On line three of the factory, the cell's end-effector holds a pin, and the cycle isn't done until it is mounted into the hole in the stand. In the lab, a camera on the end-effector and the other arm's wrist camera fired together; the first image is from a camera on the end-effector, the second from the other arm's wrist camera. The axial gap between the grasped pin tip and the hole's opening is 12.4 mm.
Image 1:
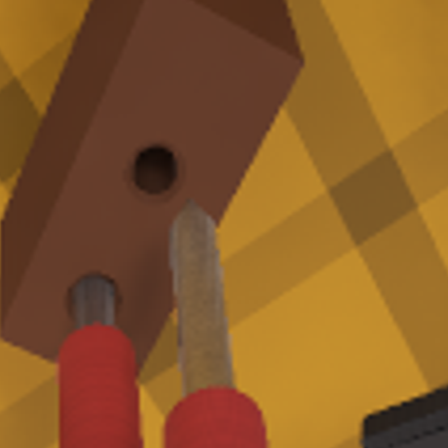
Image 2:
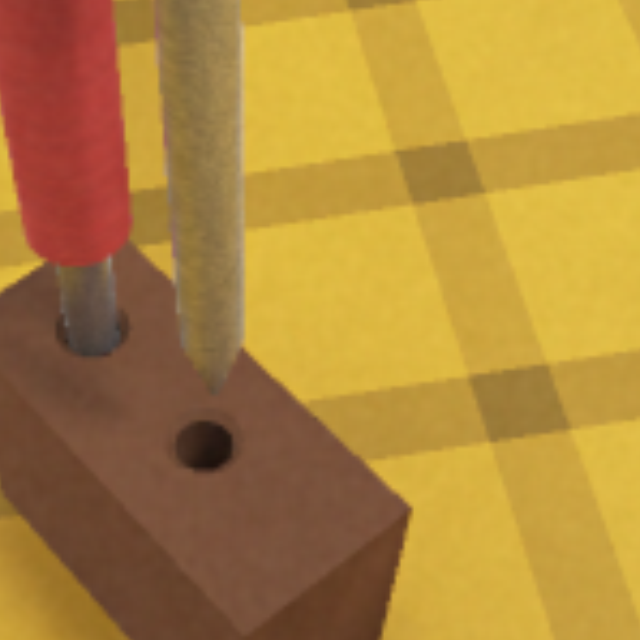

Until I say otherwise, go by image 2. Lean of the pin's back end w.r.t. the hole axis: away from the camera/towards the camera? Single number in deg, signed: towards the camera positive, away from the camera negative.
-1.6
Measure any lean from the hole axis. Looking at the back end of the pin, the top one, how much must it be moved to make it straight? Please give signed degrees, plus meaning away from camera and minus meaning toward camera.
-1.6°
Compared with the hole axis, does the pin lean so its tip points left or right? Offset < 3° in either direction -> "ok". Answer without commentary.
ok
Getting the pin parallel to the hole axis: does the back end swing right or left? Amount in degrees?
Right, 1.1°
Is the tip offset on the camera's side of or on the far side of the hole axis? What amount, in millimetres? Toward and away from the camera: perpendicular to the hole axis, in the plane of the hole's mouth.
Camera's side, 3.5 mm
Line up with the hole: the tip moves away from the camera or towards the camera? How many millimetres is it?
Away, 3.5 mm
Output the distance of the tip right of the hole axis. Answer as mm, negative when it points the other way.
0.9
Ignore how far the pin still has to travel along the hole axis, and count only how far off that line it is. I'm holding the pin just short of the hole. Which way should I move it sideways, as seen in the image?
Left.
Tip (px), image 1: (189, 201)
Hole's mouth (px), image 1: (155, 173)
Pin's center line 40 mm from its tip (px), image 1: (212, 422)
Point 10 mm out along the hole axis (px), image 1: (160, 214)
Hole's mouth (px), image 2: (204, 440)
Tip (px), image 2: (214, 392)
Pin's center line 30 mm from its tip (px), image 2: (200, 83)
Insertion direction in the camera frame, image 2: [0.07, 0.48, 0.87]
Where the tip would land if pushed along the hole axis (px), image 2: (215, 475)
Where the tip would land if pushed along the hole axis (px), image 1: (181, 150)
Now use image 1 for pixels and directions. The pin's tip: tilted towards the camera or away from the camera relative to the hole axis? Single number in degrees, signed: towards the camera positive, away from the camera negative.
1.4
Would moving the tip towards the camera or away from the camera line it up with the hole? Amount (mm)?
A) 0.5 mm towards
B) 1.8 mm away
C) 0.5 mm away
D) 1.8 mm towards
B
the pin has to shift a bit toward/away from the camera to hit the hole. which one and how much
away, 1.8 mm
